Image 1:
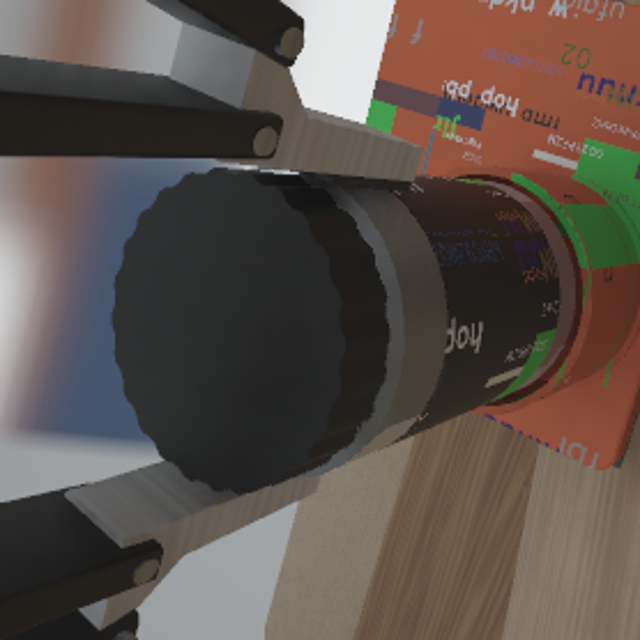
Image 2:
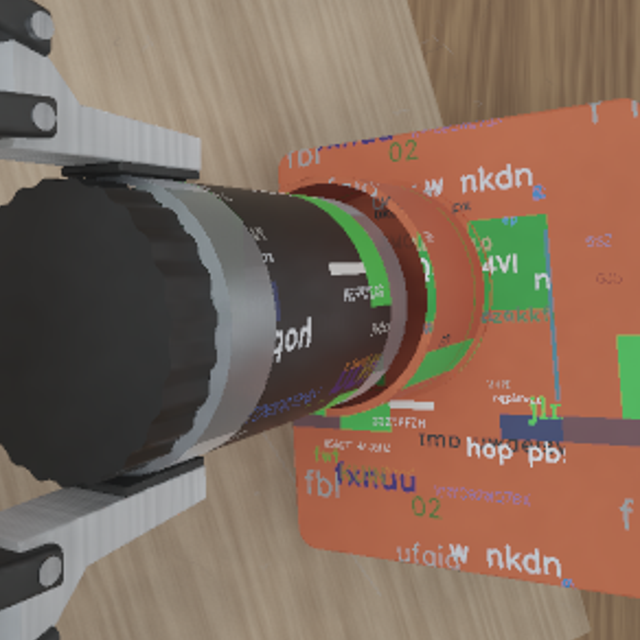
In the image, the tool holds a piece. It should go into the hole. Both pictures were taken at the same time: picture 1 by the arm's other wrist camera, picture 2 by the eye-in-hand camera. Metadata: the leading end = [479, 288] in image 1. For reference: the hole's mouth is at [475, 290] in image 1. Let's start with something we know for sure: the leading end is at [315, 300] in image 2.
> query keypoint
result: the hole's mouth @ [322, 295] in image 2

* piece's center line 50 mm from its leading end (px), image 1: [367, 306]
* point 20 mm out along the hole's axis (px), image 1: [436, 296]
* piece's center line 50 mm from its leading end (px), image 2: [204, 313]
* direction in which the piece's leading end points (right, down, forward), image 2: [0.50, 0.01, 0.87]
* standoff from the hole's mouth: 1.1 mm
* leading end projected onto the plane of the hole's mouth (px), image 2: [317, 300]
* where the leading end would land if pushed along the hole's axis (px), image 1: [481, 287]

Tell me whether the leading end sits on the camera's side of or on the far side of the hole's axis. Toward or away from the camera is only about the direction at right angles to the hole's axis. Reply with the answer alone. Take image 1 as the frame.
camera's side

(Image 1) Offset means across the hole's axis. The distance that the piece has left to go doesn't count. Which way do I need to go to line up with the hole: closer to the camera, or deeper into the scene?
Deeper into the scene.

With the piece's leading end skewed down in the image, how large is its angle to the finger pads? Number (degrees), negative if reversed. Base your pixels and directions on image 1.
-1

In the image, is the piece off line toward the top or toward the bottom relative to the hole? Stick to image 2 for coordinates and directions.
Toward the bottom

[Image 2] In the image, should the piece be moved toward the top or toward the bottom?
Top
